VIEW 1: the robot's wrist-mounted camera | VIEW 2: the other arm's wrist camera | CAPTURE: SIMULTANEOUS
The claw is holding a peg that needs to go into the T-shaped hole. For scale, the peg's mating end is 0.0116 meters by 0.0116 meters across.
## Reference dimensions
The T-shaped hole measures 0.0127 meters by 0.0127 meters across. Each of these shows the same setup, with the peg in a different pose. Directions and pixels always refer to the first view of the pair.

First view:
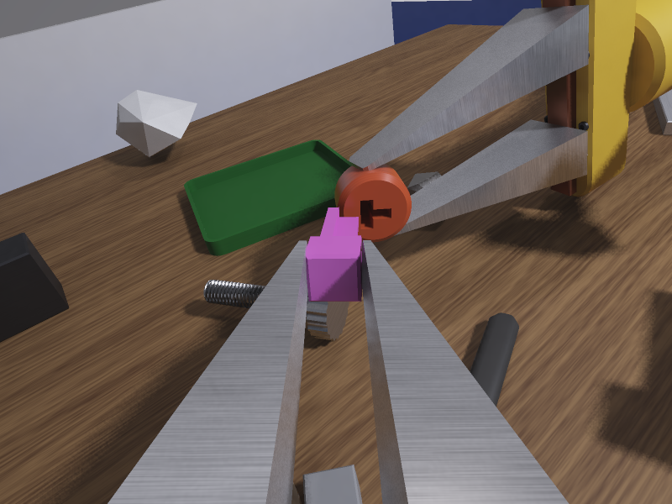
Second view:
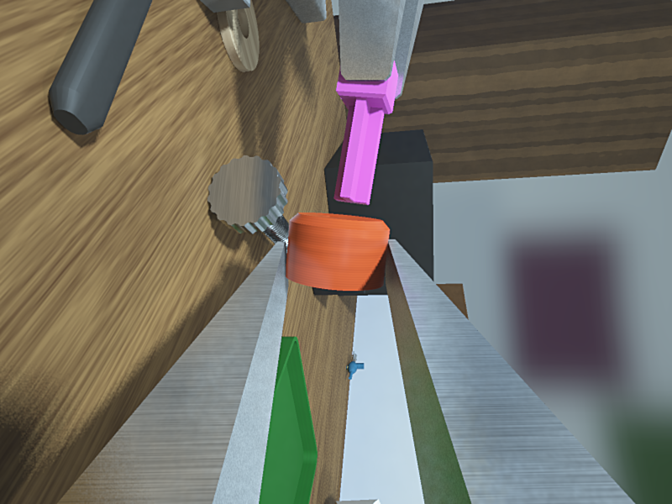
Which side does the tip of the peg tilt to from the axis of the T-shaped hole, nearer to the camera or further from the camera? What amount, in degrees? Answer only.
Further, 4°
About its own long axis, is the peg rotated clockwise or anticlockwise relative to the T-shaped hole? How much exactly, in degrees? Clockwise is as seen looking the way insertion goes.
Anticlockwise, 1°
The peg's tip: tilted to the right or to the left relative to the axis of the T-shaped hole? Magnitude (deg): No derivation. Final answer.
Right, 8°
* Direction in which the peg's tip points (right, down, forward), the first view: [0.08, -0.44, 0.90]

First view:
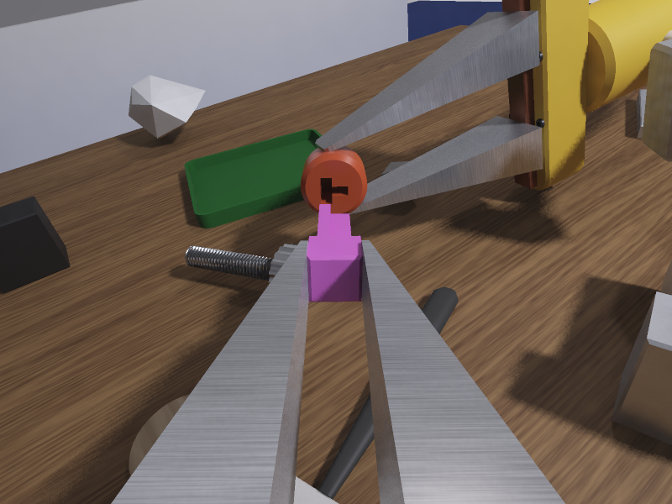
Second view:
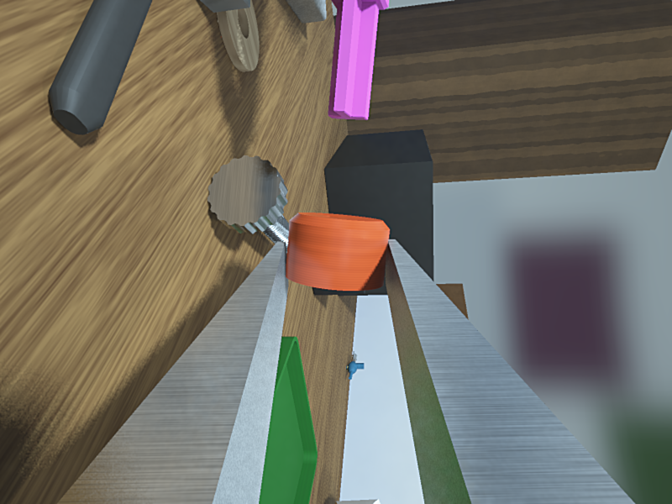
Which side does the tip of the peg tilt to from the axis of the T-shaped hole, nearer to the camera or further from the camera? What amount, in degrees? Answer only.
0°
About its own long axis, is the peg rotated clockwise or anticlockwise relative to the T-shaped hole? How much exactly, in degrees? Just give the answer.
0°
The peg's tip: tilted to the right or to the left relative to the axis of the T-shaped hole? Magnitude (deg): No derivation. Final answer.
0°
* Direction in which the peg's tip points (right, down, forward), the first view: [-0.01, -0.47, 0.88]

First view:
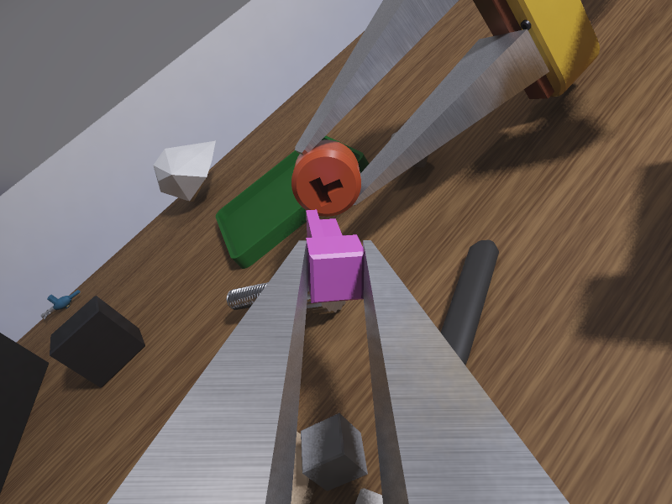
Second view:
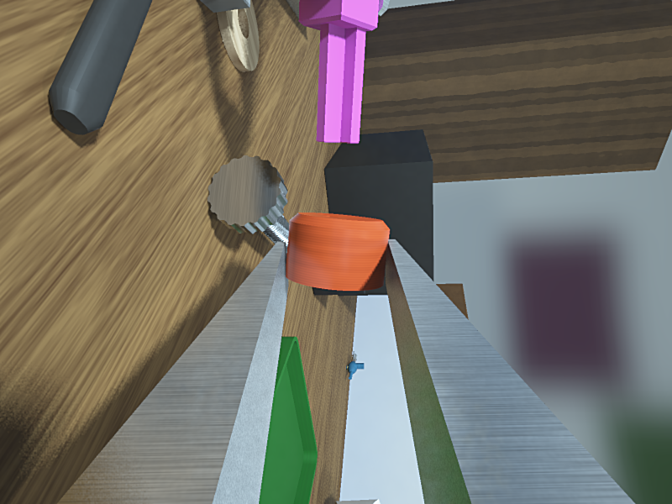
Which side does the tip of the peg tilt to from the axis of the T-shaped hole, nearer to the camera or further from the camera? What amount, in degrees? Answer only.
Further, 4°
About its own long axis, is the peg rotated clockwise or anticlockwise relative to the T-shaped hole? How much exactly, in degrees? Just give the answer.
Clockwise, 24°
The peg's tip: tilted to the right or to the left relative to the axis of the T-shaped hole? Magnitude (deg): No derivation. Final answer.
Left, 7°
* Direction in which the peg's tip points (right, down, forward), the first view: [-0.14, -0.41, 0.90]

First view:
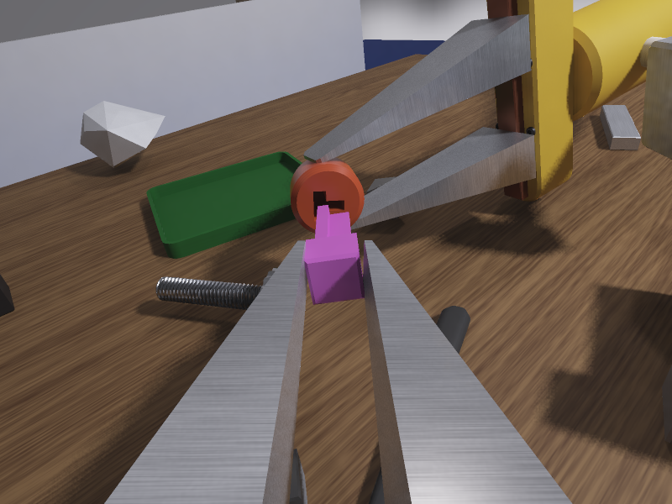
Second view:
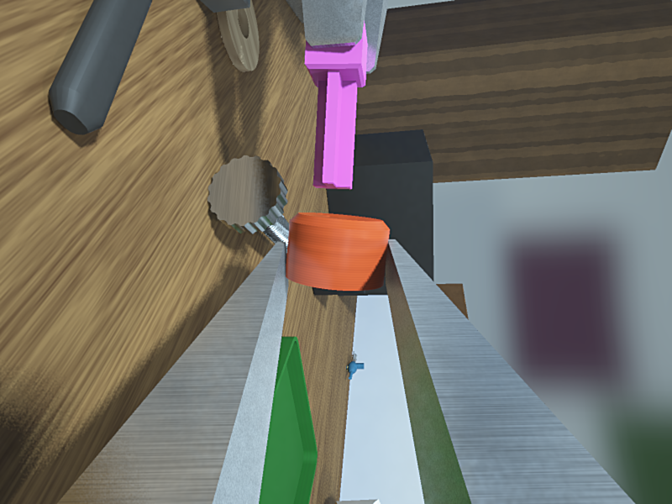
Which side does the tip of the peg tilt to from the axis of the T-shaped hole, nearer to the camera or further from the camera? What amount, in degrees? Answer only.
Nearer, 2°
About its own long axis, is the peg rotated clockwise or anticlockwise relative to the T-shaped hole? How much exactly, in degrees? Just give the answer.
Anticlockwise, 8°
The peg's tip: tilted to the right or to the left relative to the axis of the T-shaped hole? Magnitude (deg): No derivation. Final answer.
Right, 7°
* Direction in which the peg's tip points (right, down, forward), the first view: [-0.01, -0.47, 0.88]
